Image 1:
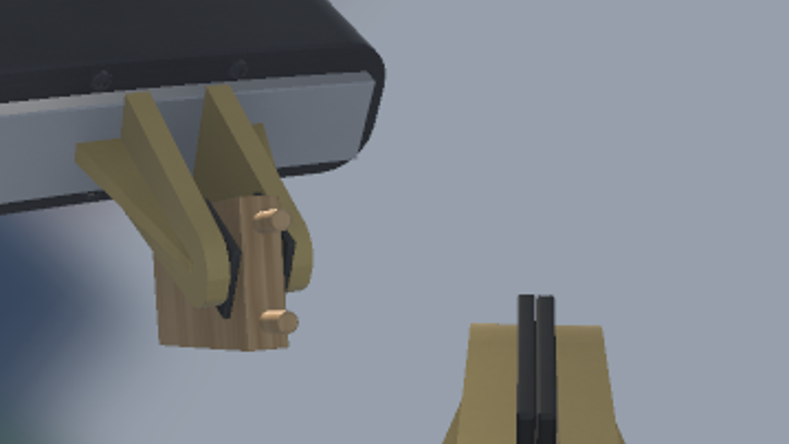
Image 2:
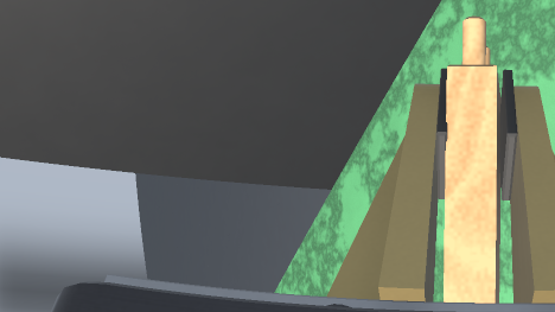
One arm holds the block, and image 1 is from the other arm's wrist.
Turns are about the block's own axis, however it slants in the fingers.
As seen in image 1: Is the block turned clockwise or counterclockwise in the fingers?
Clockwise

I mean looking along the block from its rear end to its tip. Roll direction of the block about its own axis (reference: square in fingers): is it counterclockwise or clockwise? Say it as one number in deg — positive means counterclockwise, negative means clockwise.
5

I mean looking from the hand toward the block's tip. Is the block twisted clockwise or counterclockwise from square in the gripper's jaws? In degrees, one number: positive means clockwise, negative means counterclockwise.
-5

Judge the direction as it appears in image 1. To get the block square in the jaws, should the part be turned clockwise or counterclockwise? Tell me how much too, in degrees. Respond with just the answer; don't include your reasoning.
5° counterclockwise
